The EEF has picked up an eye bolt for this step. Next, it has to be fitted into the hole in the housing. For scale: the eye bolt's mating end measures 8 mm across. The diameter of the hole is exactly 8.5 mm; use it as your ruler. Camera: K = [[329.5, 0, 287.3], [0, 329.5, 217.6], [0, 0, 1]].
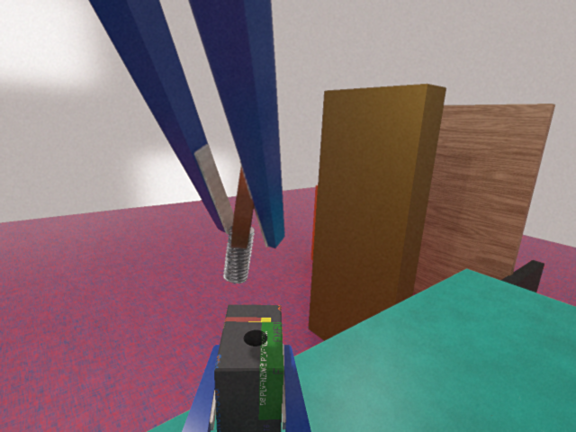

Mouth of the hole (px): (255, 337)
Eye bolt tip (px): (235, 277)
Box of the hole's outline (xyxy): [243, 329, 267, 346]
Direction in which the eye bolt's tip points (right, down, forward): [-0.17, 0.92, 0.35]
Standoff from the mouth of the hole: 24 mm
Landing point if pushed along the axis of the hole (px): (236, 337)

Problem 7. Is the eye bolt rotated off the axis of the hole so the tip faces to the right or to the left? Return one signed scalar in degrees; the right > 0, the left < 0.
-7

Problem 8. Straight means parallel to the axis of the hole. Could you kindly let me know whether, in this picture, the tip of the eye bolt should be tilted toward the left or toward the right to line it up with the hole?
The tip should be tilted toward the right.

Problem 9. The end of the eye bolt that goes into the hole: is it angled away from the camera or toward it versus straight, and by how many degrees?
Away from the camera, 2°

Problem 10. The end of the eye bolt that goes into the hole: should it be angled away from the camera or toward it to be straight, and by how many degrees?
Toward the camera, 2°
